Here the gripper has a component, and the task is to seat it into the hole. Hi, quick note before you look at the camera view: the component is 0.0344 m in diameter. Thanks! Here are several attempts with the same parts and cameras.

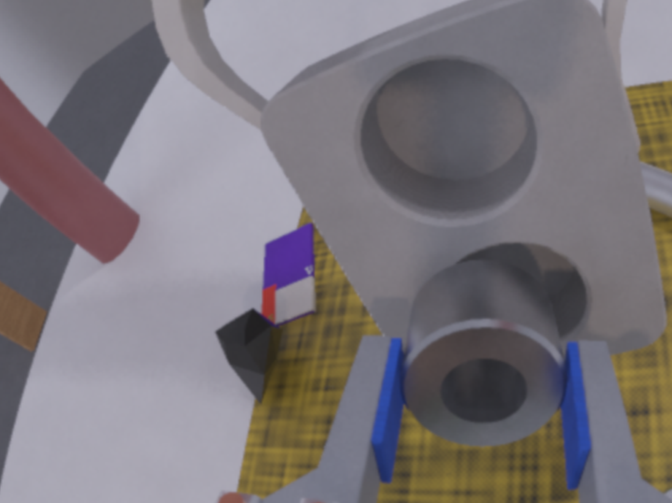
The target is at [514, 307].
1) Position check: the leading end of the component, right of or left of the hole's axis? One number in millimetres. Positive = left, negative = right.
+8
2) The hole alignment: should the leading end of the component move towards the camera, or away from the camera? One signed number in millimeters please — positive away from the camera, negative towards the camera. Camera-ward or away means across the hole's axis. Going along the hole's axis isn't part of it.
-1
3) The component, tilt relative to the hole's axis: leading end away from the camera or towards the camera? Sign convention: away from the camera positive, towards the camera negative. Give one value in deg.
+7
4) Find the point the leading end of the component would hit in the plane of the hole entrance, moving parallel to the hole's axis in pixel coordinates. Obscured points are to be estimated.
[482, 310]
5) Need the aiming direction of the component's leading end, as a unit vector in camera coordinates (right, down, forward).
[0.08, -0.56, 0.82]
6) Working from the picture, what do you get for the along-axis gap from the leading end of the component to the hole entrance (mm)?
5 mm

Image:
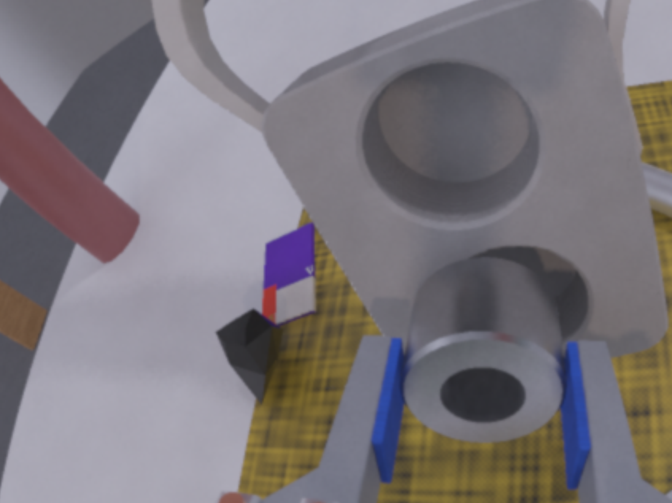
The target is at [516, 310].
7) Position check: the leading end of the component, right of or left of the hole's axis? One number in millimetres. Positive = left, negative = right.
+8
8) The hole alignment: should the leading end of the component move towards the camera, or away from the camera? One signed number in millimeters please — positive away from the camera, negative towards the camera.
+2
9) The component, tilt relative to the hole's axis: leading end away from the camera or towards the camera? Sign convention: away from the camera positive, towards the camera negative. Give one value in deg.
0
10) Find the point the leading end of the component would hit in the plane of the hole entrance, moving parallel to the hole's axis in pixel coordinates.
[485, 305]
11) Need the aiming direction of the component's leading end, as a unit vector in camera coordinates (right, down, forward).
[0.11, -0.67, 0.74]
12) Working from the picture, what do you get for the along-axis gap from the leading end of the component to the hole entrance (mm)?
4 mm

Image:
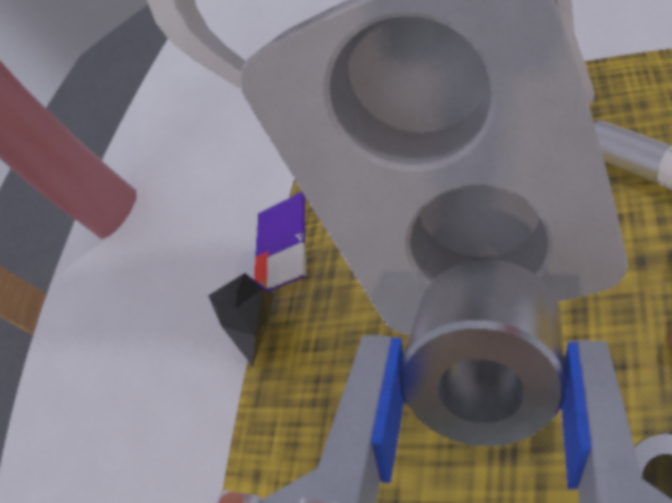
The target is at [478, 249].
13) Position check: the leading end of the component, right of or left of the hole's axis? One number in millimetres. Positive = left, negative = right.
-3
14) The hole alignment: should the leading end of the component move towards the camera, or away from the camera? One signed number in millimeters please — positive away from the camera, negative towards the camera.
-7
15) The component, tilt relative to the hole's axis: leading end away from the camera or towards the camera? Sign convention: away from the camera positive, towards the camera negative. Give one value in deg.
+9
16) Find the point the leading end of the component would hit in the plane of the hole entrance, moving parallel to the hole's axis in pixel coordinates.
[489, 270]
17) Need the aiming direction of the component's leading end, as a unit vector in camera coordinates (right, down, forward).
[0.17, -0.57, 0.80]
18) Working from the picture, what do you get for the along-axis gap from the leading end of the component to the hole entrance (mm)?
20 mm

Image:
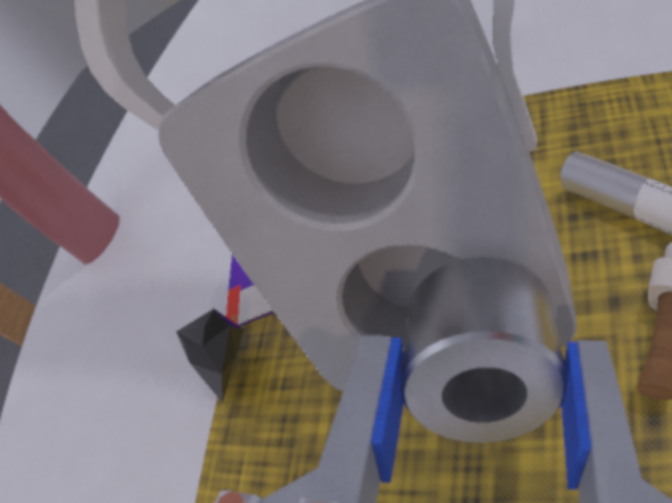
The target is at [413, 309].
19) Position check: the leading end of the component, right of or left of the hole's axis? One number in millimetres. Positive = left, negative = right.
-16
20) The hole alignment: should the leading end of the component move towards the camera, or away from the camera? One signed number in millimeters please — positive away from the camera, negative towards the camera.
+2
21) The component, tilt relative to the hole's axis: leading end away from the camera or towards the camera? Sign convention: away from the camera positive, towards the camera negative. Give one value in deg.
0
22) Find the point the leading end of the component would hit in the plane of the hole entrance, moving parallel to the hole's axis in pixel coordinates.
[480, 311]
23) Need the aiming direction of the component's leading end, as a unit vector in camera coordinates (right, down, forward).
[0.05, -0.67, 0.74]
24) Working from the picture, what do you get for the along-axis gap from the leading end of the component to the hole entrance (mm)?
2 mm

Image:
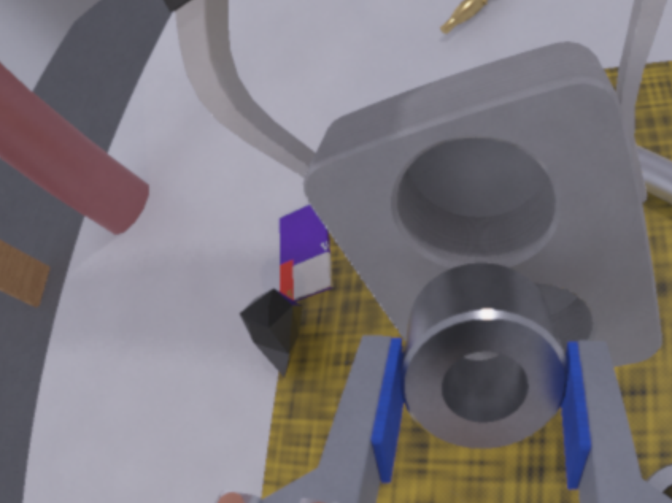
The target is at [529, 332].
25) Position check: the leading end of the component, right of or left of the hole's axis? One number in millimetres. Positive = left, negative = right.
+13
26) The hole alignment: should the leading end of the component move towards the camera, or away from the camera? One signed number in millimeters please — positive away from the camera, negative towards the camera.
+17
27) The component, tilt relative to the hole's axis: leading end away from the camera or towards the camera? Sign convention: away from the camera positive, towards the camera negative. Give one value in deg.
+20
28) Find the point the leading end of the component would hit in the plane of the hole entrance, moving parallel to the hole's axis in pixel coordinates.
[480, 290]
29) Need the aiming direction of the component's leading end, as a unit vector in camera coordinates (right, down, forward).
[0.06, -0.48, 0.88]
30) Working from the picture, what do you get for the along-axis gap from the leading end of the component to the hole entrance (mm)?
13 mm
